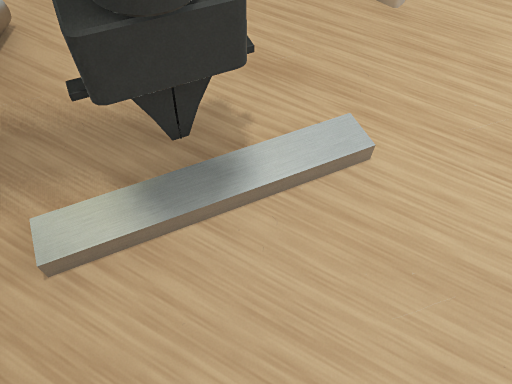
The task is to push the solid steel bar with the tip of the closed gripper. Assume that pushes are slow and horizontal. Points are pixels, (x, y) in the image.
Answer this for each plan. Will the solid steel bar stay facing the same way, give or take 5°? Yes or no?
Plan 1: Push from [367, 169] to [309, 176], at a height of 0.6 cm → Yes
